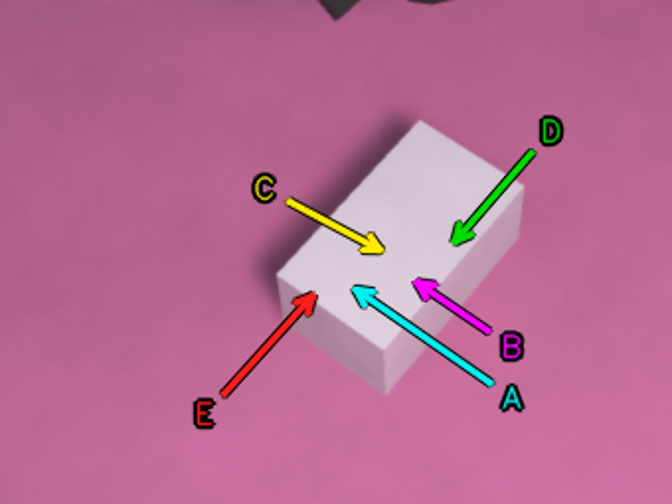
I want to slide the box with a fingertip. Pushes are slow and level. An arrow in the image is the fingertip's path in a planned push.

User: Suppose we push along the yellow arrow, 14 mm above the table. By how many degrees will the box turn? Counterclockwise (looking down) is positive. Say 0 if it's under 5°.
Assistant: 0
